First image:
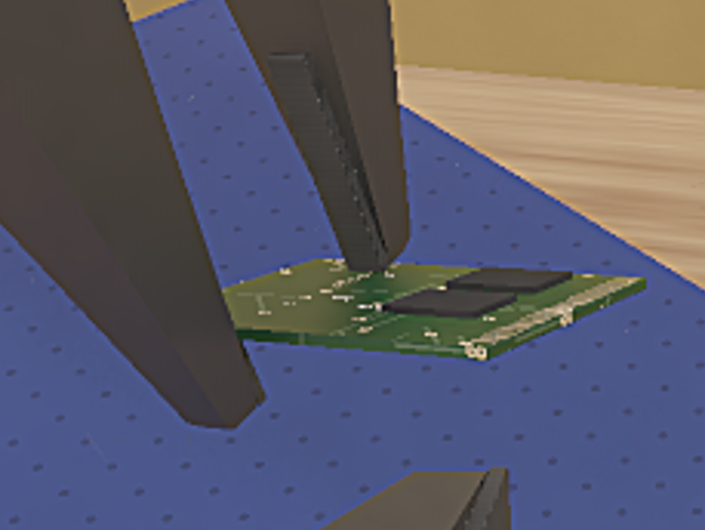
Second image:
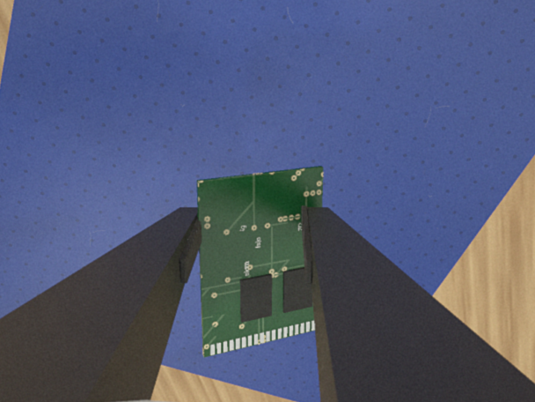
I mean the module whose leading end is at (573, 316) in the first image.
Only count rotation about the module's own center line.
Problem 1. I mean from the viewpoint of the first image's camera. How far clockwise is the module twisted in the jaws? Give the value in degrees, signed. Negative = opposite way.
22

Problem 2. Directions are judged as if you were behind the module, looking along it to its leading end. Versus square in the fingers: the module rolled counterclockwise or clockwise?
counterclockwise

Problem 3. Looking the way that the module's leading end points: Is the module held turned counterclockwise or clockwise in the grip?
counterclockwise
